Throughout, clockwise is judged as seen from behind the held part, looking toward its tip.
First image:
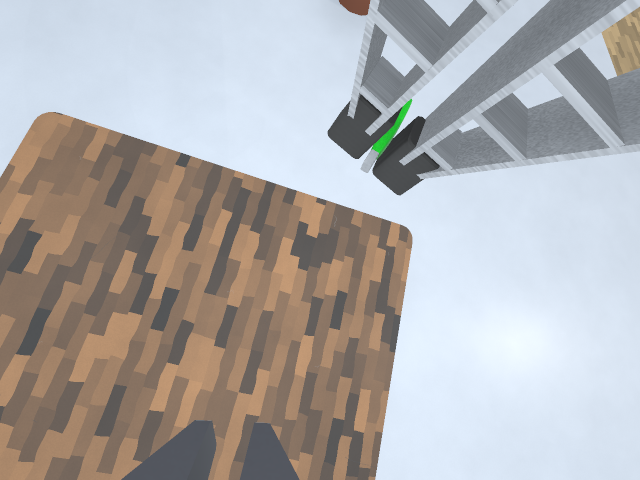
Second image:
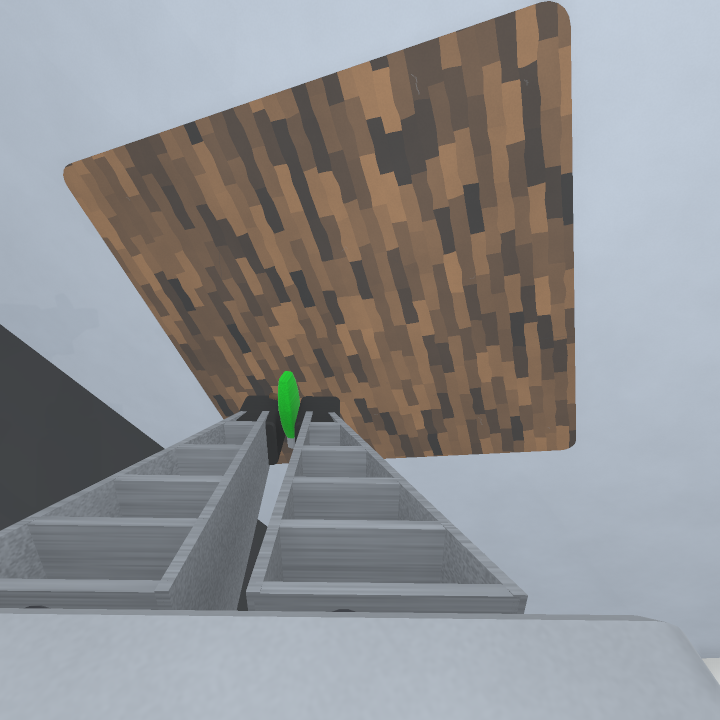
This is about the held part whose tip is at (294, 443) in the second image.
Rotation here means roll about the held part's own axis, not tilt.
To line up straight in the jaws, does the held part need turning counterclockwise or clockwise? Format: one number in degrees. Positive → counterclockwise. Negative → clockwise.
+18
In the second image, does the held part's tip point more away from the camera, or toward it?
Away
